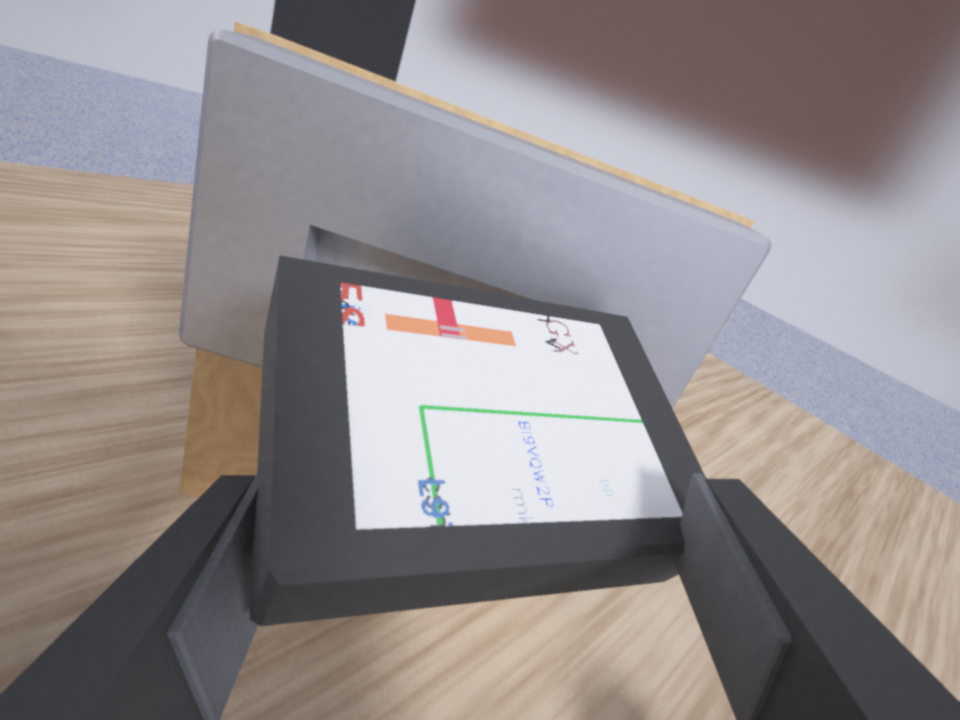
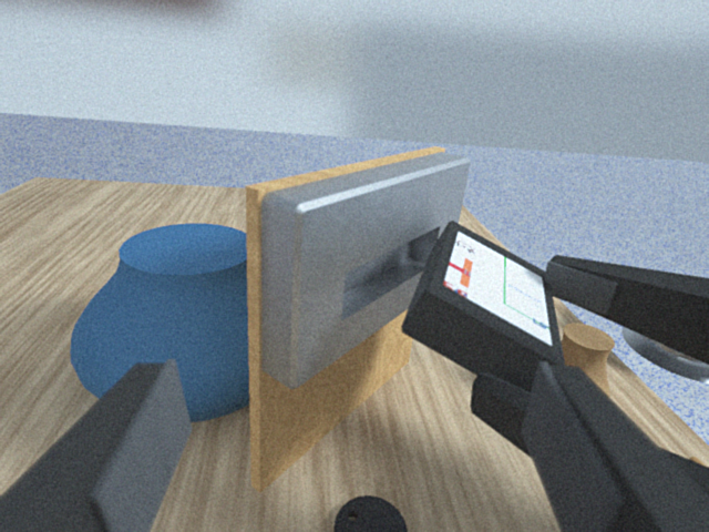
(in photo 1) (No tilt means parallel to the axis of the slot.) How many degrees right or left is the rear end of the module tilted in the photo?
13.8° right.

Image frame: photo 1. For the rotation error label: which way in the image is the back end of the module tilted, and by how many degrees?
Right, 13.8°

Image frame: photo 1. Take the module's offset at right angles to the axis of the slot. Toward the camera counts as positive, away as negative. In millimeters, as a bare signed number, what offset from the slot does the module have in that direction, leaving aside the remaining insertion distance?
5.9

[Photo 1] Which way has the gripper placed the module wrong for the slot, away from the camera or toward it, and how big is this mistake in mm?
Toward the camera, 5.9 mm.

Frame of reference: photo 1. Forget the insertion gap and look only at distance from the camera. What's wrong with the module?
Too close to the camera.

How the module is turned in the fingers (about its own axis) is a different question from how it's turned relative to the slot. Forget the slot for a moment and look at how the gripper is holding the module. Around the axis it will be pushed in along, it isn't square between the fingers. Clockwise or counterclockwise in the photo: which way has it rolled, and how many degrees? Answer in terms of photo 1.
clockwise, 24.3 degrees

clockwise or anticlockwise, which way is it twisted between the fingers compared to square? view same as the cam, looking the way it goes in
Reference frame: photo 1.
clockwise

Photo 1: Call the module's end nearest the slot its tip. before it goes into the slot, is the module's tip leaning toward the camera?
yes

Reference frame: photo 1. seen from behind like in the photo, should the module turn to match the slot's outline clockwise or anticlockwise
anticlockwise
